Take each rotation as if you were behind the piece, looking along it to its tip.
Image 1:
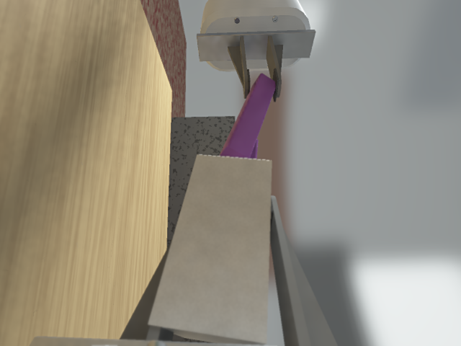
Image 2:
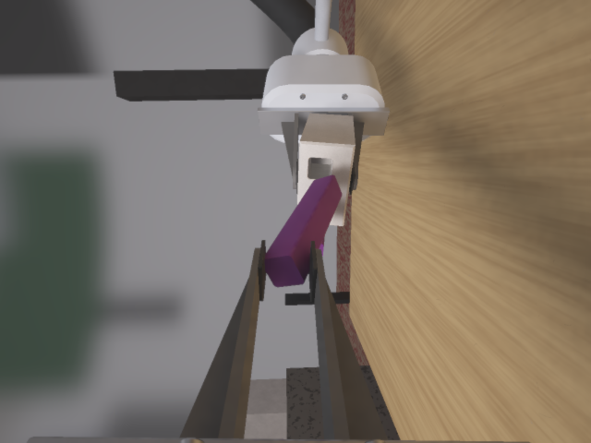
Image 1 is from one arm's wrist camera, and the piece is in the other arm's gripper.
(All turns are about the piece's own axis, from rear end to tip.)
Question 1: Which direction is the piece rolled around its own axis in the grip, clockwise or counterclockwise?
counterclockwise
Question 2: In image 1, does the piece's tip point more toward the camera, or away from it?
toward
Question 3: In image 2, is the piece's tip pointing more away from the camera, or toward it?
away
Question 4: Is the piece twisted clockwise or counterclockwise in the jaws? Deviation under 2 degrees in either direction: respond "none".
counterclockwise
